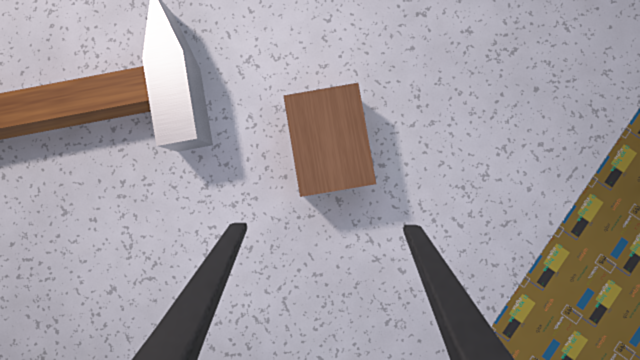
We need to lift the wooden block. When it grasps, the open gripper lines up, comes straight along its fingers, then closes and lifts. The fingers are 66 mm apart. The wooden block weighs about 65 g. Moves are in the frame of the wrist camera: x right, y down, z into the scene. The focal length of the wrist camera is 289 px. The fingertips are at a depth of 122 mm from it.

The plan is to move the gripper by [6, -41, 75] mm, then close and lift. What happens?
The fingers miss it, and close on air.

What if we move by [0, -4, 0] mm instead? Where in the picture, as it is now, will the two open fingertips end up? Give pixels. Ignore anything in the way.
[247, 216] and [403, 218]

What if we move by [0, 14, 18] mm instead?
[256, 249] and [392, 251]
